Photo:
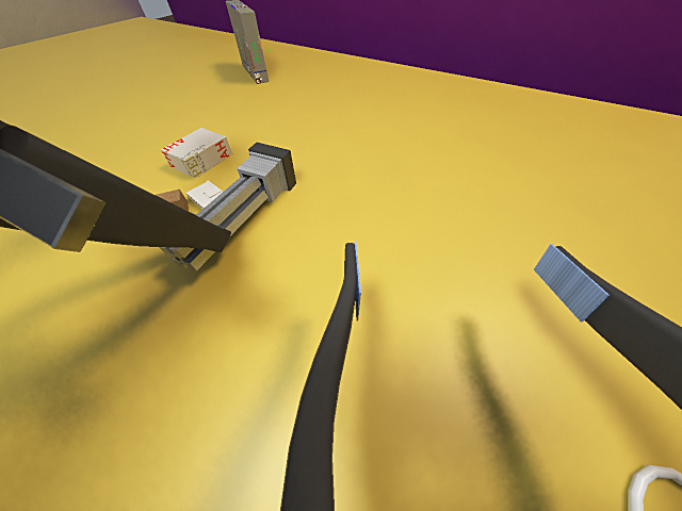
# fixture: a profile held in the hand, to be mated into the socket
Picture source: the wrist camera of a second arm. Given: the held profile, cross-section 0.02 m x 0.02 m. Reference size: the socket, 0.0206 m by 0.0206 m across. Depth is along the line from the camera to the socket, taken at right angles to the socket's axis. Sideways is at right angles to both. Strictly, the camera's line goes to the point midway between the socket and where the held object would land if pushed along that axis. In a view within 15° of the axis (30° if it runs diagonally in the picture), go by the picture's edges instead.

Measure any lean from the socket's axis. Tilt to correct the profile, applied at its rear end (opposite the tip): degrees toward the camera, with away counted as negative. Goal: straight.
-2°
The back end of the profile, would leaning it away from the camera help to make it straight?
Yes
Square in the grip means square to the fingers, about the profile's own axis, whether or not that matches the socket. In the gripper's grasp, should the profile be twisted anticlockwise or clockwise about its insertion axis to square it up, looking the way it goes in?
Clockwise
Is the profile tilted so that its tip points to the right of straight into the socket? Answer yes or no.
yes
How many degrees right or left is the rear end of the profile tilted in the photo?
2° left.
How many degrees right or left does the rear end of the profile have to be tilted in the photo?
2° right.
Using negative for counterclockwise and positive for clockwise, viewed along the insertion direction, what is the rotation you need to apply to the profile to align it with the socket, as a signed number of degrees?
+16°
